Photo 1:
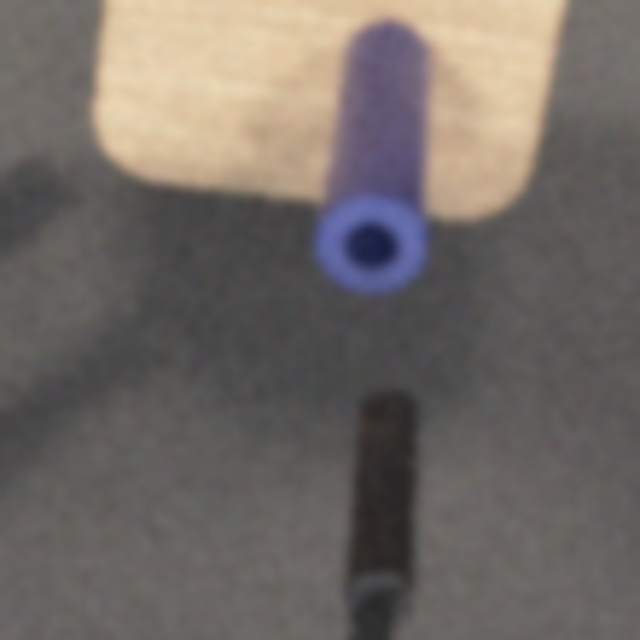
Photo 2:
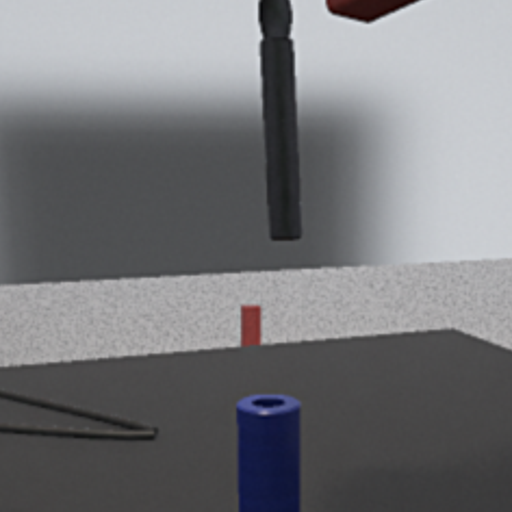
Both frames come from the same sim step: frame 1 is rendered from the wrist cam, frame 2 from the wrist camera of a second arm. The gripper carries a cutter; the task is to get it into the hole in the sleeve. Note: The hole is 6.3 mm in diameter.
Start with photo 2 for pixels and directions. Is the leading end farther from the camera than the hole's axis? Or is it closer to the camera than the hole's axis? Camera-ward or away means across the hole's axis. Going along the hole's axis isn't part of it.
Farther
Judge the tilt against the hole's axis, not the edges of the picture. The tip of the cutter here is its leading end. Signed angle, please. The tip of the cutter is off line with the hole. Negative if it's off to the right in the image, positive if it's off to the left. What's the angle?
-2°
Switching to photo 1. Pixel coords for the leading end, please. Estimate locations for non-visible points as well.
[389, 411]
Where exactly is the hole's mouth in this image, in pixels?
[371, 246]
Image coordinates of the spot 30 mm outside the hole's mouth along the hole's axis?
[359, 384]
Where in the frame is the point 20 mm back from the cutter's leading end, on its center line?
[383, 517]
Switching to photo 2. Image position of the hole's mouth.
[268, 402]
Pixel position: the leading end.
[285, 239]
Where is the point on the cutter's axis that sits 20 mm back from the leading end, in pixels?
[280, 125]
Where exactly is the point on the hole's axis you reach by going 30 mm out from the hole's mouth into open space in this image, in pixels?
[267, 239]
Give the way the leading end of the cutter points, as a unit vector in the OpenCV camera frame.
[0.04, 0.98, 0.21]
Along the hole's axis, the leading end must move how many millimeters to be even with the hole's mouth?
29.8 mm
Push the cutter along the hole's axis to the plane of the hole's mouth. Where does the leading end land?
[286, 398]
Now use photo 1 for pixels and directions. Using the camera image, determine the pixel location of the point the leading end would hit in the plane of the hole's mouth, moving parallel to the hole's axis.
[398, 272]
